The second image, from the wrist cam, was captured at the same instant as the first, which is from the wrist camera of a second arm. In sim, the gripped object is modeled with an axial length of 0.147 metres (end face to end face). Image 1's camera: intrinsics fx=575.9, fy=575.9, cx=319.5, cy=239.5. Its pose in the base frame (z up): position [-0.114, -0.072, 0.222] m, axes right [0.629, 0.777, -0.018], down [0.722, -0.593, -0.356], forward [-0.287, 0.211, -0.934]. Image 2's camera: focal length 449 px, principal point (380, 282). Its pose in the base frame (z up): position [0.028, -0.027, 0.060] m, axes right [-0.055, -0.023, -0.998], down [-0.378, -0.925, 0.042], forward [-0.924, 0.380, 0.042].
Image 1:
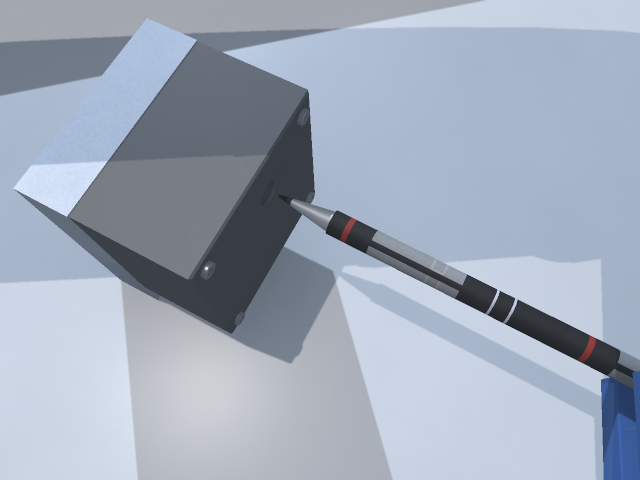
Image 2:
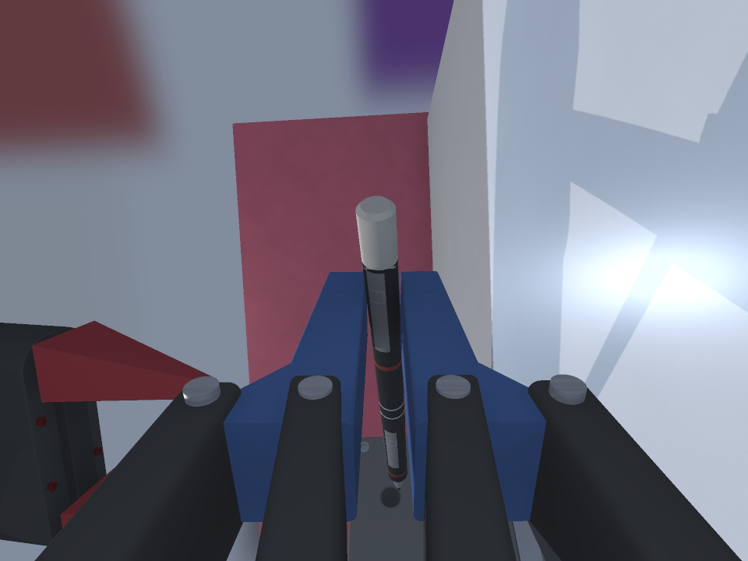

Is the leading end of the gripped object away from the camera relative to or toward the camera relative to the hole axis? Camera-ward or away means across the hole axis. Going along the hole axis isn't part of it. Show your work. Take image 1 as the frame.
Image 1: leading end at (279, 195), hole at (268, 193)
Image 2: leading end at (399, 489), hole at (390, 496)
Let g be the gap along the axis, d the offset away from image 1's camera, and s the offset downward in image 1
s ≈ -0.8 mm
In image 1 it looks 3.1 mm out along the axis: 0.96 g + 0.29 d = 3.1
In image 2 it looks 3.9 mm across the axis (right is positive): 0.97 d + 0.25 s = 3.9
Solving: g = 2.0 mm, d = 4.2 mm
Answer: away
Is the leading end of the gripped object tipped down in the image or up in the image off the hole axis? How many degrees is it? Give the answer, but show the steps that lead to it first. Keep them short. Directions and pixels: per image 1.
Leading end at (279, 195)
50 mm back along its center line: (428, 270)
If it were straight, that would be at (429, 268)
The difference has a component of 2.8 px down in the image
At about 3.47 px/mm, that's 2.8 / 3.47 = 0.8 mm
Its back end leans asin(0.8 / 50) = 1° that way, so its leading end points up in the image
Answer: 1° up
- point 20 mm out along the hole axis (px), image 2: (388, 477)
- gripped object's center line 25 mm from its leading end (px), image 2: (397, 465)
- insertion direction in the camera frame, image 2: [0.06, 0.71, 0.70]
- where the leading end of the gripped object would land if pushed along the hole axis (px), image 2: (399, 490)
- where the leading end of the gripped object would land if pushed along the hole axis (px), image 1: (273, 193)
